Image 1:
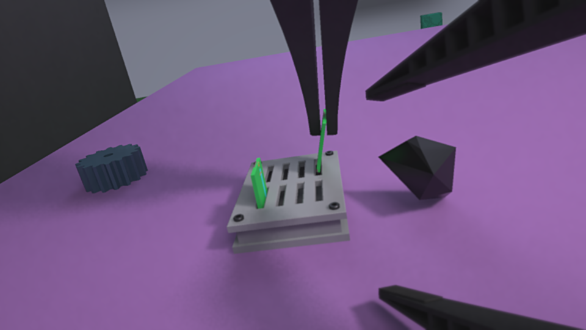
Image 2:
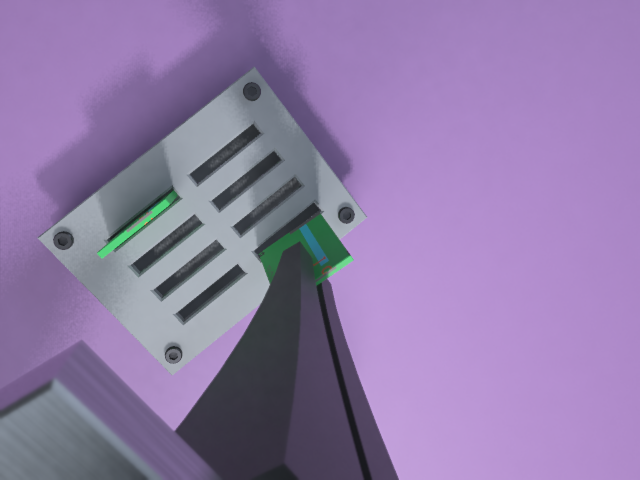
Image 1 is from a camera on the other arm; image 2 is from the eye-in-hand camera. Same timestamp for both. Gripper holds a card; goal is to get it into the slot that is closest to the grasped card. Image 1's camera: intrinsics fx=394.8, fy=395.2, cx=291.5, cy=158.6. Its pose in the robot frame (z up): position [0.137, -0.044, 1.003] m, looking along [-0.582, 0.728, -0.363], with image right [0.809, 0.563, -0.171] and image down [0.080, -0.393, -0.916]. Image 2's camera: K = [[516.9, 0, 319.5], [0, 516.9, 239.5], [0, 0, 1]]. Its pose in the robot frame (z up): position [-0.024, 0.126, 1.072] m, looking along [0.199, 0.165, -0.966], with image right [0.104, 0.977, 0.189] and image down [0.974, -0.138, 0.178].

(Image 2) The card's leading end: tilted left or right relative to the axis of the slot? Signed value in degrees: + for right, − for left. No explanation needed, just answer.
-5.0
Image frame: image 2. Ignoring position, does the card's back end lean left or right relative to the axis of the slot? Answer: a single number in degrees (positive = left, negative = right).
-5.0
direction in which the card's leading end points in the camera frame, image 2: [-0.27, -0.42, 0.87]
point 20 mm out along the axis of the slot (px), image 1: (313,137)
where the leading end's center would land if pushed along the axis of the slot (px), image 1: (319,166)
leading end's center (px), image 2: (290,234)
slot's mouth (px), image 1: (317,166)
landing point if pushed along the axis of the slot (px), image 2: (289,233)
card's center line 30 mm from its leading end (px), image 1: (324,118)
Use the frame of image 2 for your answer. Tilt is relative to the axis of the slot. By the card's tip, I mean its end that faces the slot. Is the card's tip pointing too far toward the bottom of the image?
No
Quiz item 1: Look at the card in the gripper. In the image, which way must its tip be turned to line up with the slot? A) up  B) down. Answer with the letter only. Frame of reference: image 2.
B
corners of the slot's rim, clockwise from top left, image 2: (253,251), (314,201), (322,211), (261,260)
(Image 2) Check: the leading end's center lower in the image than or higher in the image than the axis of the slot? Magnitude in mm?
lower, 0.8 mm
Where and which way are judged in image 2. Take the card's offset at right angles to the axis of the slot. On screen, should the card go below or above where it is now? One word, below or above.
above
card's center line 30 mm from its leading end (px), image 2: (314,279)
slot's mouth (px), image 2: (288,231)
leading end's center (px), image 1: (318,163)
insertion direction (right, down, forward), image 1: [0.17, 0.92, 0.36]
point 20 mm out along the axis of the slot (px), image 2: (296,242)
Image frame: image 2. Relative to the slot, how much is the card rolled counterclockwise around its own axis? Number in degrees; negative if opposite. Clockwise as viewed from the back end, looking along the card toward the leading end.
-2.7
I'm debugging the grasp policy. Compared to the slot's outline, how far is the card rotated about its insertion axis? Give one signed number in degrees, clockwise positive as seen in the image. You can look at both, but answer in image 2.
2.7°
